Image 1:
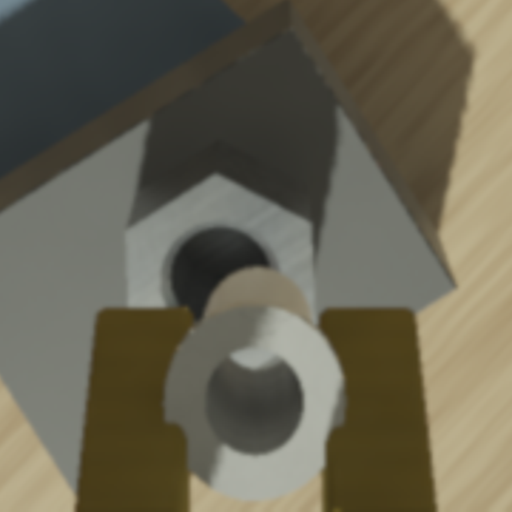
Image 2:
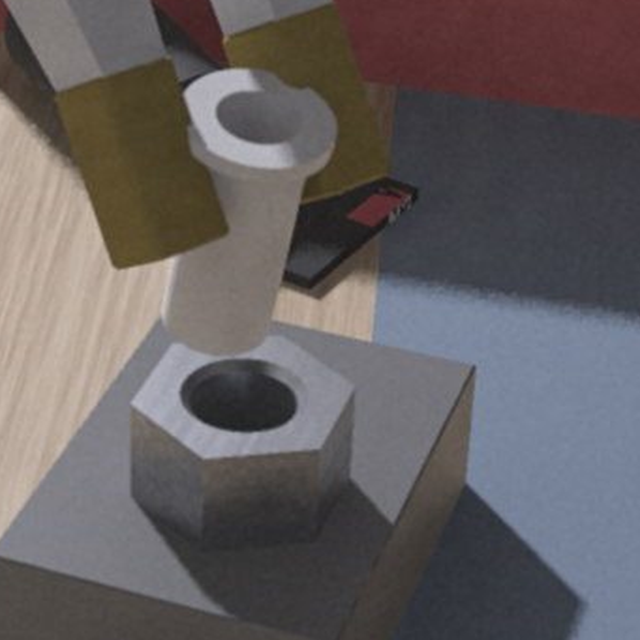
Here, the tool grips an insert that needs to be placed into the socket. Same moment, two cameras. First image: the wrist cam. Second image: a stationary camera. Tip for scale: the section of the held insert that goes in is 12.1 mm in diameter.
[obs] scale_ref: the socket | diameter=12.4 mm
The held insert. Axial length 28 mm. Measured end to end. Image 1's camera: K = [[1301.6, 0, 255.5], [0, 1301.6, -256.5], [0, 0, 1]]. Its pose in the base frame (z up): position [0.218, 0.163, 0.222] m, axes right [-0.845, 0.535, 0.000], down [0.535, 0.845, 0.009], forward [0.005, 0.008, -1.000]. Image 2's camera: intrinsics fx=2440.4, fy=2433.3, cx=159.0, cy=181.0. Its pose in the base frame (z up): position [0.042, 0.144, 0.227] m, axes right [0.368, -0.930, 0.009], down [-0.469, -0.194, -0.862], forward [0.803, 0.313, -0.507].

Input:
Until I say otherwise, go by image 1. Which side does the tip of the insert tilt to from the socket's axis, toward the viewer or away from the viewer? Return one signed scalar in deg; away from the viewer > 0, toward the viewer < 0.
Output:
11.8
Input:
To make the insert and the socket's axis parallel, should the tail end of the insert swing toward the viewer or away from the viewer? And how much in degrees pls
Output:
11.8° away
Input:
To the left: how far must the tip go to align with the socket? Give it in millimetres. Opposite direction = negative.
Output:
4.5
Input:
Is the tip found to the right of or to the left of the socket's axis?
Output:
Right
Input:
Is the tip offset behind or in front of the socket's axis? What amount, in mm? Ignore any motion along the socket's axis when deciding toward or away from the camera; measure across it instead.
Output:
0.4 mm in front
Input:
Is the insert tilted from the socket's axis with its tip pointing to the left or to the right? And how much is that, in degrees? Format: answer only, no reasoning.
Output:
1.1° right
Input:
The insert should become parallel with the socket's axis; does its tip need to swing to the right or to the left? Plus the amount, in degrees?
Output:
1.1° left
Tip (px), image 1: (258, 325)
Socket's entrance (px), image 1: (220, 280)
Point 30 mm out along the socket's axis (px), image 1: (212, 410)
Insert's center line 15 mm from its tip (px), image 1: (256, 361)
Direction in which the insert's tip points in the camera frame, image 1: [0.01, 0.20, 0.98]
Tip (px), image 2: (215, 318)
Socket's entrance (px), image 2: (243, 394)
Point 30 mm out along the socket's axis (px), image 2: (251, 166)
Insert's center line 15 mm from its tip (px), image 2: (237, 215)
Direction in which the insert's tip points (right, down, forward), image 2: [-0.14, 0.76, 0.63]
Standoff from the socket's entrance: 12.3 mm
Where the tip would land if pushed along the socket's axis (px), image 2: (213, 409)
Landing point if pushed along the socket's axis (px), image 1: (258, 278)
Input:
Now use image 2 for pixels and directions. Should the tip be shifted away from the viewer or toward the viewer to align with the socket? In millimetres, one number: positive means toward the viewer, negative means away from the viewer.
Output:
-3.0
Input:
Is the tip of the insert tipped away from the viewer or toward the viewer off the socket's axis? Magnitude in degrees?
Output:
8.8° away
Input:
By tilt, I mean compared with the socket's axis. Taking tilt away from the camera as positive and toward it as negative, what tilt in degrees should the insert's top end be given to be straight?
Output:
+8.8°
